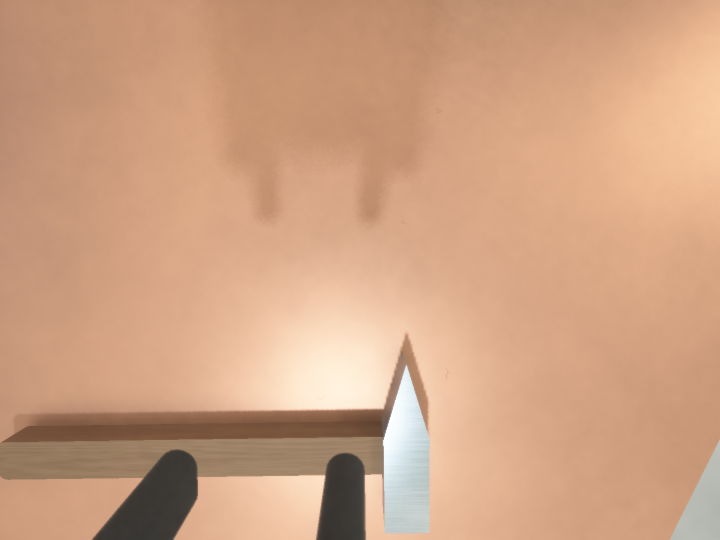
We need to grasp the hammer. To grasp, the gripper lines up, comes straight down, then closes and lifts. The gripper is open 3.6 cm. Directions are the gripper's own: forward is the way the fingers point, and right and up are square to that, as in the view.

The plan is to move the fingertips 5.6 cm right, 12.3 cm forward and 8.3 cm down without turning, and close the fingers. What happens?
It's held firmly, and lifts cleanly.

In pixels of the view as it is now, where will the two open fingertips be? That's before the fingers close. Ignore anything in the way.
[376, 487] and [437, 488]

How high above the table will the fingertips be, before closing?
1.3 cm

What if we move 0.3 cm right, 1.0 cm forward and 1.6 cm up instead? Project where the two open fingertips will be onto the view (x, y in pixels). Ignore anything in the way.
[218, 408] and [338, 411]

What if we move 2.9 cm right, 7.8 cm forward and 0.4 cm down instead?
[325, 387] and [403, 388]

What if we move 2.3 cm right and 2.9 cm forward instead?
[294, 429] and [397, 431]

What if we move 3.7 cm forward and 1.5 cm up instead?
[236, 377] and [334, 379]

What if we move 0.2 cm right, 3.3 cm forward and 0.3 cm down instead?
[239, 431] and [339, 433]

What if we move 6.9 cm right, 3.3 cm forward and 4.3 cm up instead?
[428, 310] and [532, 312]

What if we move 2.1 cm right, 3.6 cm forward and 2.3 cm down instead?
[292, 479] and [388, 481]

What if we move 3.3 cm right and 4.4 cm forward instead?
[328, 411] and [421, 412]
